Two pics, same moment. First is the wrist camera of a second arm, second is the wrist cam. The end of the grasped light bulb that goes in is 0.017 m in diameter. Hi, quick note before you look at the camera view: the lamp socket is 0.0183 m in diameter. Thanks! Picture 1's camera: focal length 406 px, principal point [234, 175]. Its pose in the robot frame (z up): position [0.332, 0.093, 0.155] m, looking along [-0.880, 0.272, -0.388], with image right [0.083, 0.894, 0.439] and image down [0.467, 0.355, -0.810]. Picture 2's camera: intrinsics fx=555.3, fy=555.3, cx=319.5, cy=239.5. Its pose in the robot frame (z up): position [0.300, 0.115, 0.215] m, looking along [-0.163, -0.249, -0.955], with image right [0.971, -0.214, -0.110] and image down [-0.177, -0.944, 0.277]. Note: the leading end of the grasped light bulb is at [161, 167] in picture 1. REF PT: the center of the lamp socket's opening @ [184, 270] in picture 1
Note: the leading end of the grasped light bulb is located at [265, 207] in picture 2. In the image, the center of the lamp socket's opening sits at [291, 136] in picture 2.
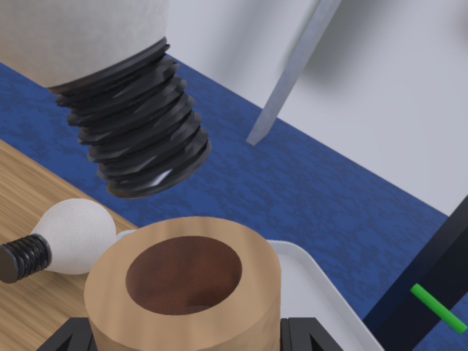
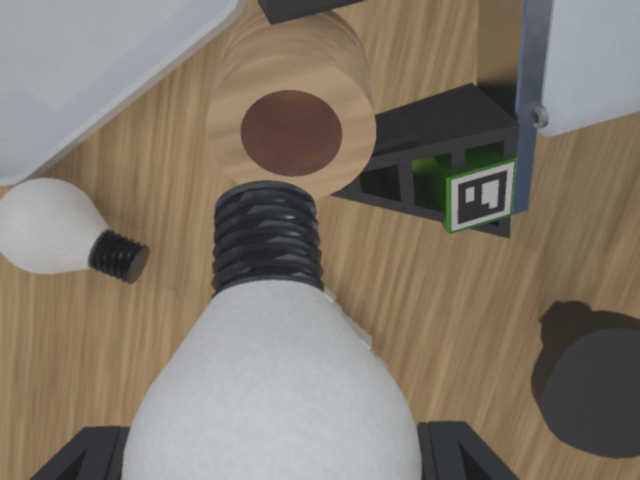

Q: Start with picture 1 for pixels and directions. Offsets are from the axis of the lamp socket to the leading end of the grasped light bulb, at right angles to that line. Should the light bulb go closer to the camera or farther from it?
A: Closer
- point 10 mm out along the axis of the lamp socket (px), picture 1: [178, 217]
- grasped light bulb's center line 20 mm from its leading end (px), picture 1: [94, 34]
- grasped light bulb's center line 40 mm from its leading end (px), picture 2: [275, 472]
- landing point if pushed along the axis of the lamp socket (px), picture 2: [271, 150]
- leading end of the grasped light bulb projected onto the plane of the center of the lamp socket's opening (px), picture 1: [173, 253]
